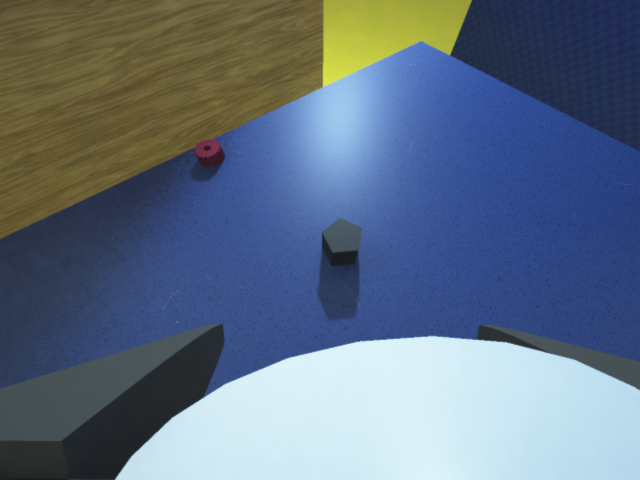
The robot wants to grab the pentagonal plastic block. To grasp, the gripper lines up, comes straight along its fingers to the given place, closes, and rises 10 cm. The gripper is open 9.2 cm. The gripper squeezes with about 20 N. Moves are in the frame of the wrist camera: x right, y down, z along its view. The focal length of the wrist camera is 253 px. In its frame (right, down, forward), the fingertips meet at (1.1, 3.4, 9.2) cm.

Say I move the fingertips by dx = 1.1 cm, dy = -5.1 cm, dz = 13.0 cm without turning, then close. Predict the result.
The fingers miss it, and close on air.

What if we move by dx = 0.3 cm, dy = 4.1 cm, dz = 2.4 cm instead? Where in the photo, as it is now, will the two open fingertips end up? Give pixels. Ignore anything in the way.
(250, 403) and (452, 404)

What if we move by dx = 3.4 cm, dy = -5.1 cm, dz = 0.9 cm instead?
(316, 197) and (548, 196)

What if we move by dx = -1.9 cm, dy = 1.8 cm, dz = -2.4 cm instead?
(119, 433) and (463, 436)

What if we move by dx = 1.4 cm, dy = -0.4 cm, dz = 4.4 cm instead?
(281, 297) and (453, 297)
